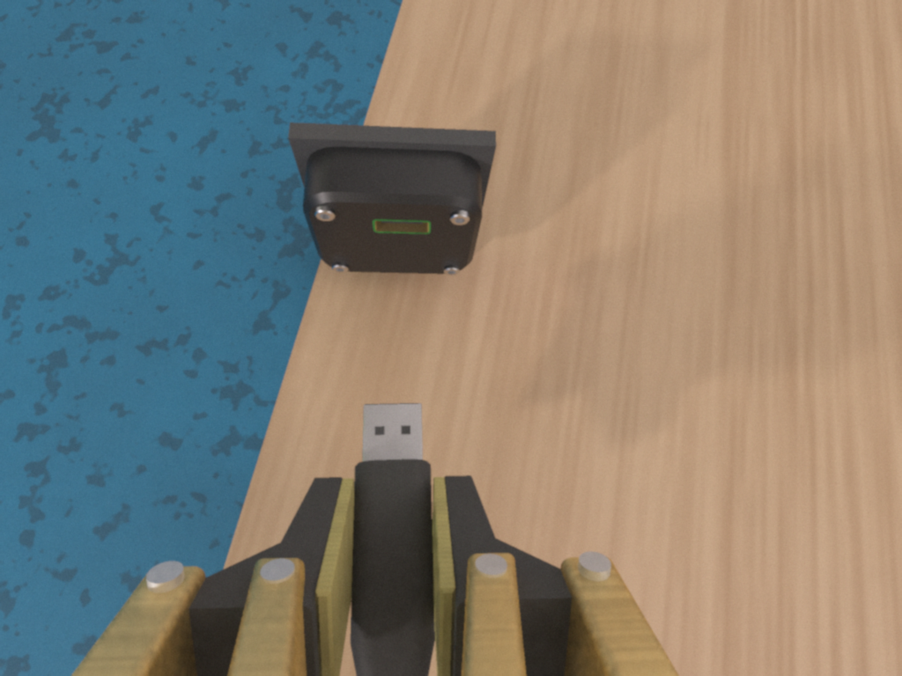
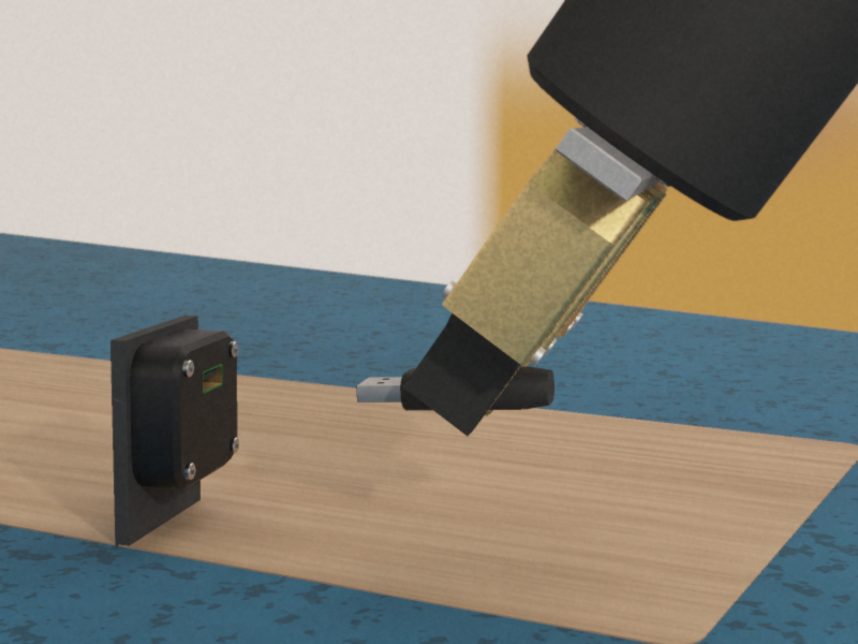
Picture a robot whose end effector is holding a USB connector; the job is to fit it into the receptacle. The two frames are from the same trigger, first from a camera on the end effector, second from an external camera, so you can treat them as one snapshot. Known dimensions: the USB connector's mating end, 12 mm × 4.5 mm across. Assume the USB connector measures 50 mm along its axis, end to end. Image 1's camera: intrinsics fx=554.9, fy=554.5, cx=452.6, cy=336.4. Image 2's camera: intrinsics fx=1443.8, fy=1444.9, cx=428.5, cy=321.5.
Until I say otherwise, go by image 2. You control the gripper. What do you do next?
Tilt the USB connector's rear end 4.1° toward the bottom of the picture, pivoting on its tip. Move the USB connector 1 mm toward the top of the picture and 1 mm further from the camera. Then guide it straight in.
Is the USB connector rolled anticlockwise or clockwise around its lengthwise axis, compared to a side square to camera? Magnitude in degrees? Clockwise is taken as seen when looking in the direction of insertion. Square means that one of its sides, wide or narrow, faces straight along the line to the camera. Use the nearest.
10.8° anticlockwise
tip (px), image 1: (393, 406)
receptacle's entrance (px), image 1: (401, 226)
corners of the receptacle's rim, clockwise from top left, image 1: (374, 220), (428, 222), (428, 232), (375, 231)
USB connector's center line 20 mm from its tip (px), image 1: (393, 504)
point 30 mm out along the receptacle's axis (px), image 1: (398, 348)
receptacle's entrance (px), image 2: (212, 378)
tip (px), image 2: (362, 389)
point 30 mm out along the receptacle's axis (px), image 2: (318, 385)
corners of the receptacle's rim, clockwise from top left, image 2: (203, 373), (221, 365), (221, 383), (203, 391)
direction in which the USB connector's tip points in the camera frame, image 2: [-0.97, 0.02, 0.23]
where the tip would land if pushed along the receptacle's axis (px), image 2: (211, 380)
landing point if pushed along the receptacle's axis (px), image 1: (398, 227)
